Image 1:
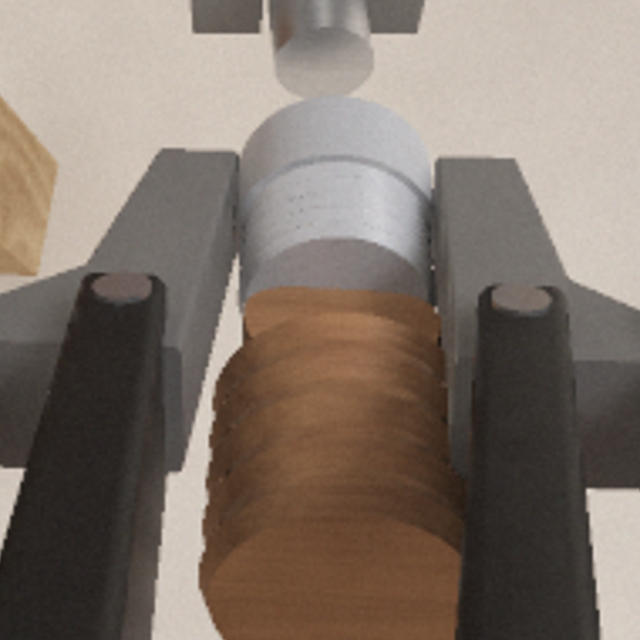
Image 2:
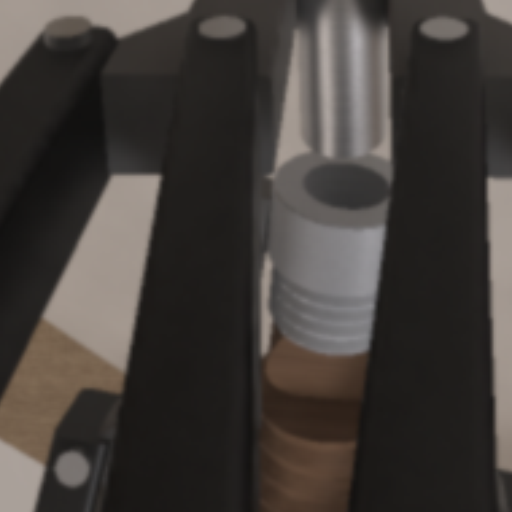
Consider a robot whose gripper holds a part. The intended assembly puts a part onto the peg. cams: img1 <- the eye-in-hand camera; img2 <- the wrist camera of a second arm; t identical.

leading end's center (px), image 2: [346, 185]
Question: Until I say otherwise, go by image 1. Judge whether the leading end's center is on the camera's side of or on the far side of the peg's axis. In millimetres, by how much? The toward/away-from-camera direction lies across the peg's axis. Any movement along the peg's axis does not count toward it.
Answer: 4 mm to the far side
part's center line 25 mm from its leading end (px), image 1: [337, 340]
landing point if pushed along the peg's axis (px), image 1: [323, 89]
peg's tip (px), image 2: [343, 129]
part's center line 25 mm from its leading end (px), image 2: [330, 338]
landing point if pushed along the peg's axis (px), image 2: [345, 110]
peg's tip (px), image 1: [324, 64]
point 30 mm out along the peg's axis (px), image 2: [345, 298]
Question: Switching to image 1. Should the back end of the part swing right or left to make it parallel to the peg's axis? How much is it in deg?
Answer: 4 degrees right
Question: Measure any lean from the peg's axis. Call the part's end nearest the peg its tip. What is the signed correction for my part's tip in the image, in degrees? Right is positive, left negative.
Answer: -4°
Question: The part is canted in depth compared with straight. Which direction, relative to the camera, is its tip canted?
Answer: Away from the camera
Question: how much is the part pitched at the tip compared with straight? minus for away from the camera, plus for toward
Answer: -12°
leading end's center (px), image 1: [334, 173]
